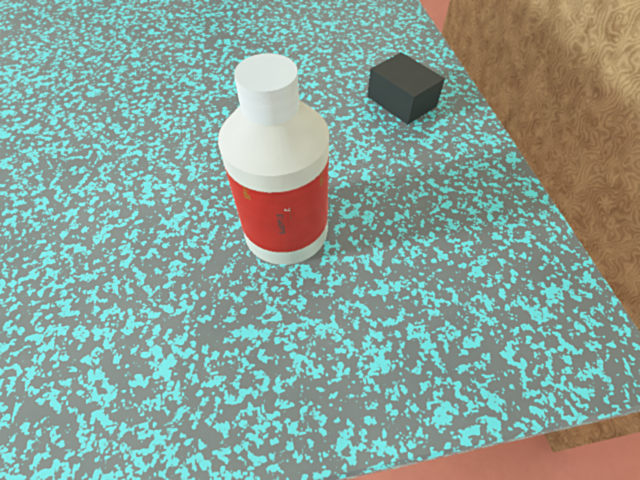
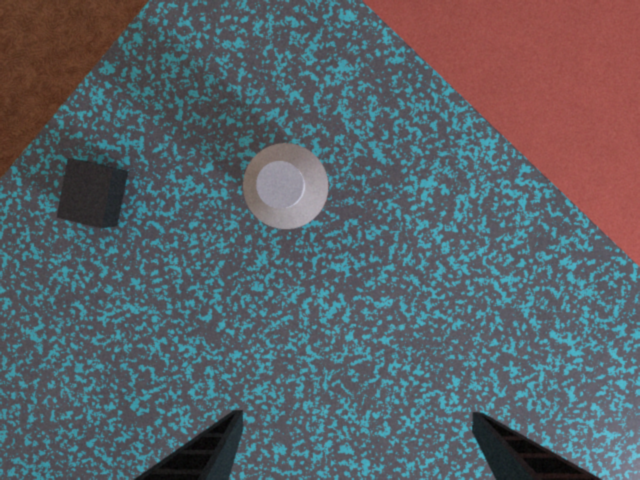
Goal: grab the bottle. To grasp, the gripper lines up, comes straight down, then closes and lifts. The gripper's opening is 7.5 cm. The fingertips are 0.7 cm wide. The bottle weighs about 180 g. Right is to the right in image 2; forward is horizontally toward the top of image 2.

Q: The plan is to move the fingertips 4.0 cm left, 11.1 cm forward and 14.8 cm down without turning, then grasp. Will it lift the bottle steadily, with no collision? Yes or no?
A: No

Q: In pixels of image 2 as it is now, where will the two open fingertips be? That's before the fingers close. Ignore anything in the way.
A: (221, 137) and (338, 137)

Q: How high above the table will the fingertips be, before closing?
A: 9.8 cm

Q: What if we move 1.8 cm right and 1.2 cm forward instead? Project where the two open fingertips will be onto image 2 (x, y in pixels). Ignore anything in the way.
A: (297, 384) and (529, 386)

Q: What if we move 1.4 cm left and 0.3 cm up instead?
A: (197, 424) and (431, 427)

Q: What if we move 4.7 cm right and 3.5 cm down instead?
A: (374, 378) and (561, 379)

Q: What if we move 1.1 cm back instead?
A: (243, 451) and (471, 453)

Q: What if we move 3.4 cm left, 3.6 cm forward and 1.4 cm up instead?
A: (116, 325) and (374, 326)

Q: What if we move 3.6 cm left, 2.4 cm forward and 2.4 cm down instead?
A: (159, 326) and (356, 327)

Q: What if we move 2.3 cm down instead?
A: (254, 391) and (453, 392)

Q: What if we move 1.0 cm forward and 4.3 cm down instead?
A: (261, 346) and (440, 348)
